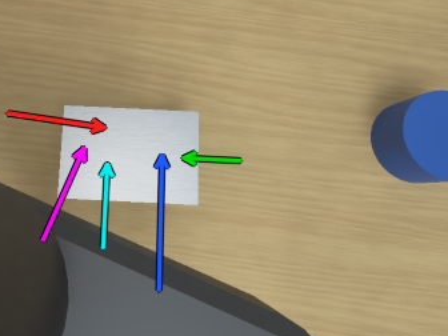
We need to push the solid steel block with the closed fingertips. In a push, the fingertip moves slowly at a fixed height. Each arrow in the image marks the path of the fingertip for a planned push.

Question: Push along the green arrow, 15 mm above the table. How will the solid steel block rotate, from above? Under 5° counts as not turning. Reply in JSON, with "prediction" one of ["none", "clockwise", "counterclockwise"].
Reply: {"prediction": "none"}

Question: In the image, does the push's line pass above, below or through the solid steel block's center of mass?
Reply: Through it

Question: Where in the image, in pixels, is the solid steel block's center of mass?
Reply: (128, 156)

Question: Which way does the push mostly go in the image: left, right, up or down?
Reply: left

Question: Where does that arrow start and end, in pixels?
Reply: From (239, 160) to (183, 157)
